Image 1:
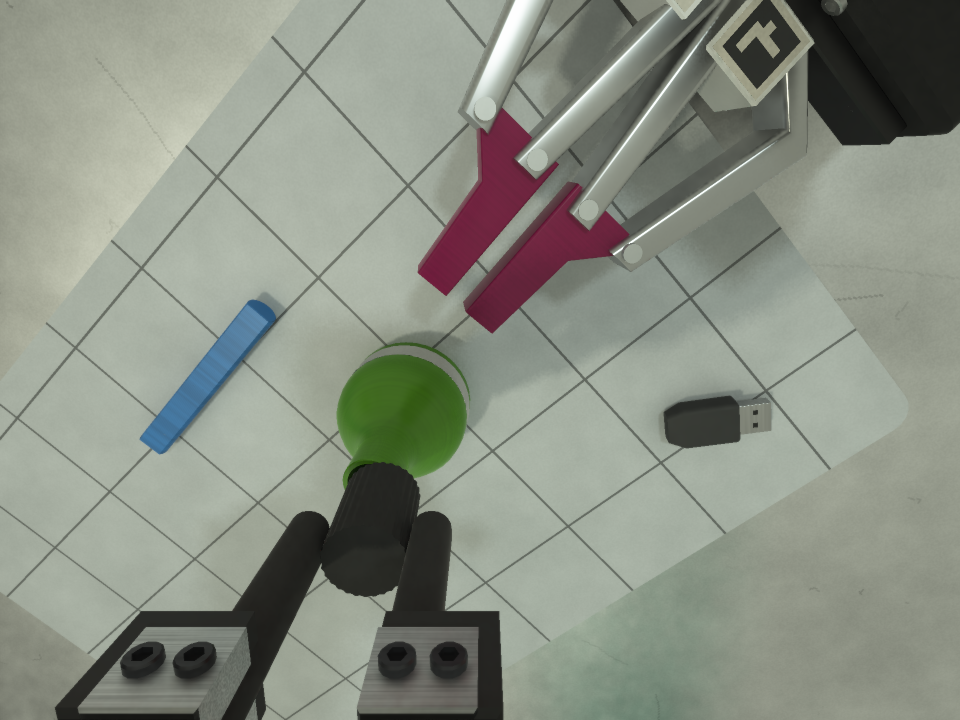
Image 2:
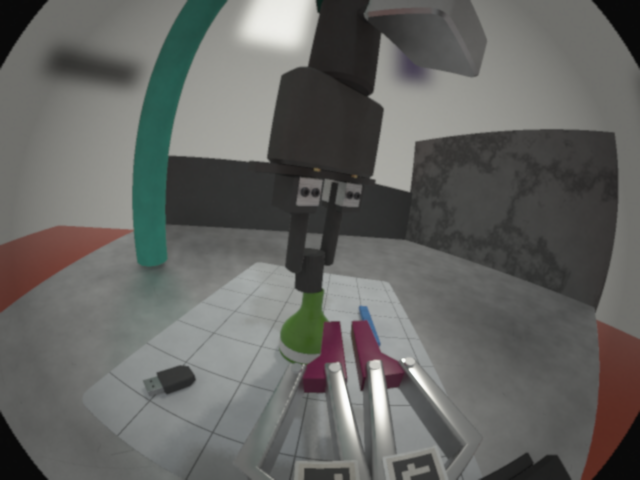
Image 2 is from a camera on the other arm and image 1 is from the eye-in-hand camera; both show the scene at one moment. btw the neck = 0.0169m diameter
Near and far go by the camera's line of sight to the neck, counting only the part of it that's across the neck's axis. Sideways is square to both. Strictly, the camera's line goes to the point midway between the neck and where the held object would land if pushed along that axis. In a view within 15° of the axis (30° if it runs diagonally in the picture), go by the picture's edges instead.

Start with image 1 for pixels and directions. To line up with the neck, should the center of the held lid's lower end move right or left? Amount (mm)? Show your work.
Leading end at [383, 494], neck at [370, 484]
Gap along the axis ≈ 0.9 mm
Pushed straight on, it lands at [384, 492]
Its miss has a component of 15.8 px right
Scale that way ≈ 3.41 px/mm
Offset = 15.8 / 3.41 = 4.6 mm
=> left, 4.6 mm

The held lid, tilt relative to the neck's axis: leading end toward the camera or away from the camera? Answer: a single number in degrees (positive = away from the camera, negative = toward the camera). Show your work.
If it were straight, the held lid would be seen about 37° from end-on
It's seen about 35° from end-on
Its back end leans 37 - 35 = 2° toward the camera, so its leading end points away from the camera
=> +2
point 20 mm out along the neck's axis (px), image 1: [350, 527]
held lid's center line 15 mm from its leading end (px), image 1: [374, 526]
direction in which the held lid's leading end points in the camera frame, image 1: [-0.01, -0.34, 0.94]
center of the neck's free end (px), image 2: [314, 288]
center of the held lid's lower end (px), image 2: [308, 287]
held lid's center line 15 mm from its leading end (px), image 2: [309, 269]
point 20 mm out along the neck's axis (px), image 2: [317, 264]
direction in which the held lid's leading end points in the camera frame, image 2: [-0.08, 0.97, 0.23]
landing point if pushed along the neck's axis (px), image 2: [308, 288]

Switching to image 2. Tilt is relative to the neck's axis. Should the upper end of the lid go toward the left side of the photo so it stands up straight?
No

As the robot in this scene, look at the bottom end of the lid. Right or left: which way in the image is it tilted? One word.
right
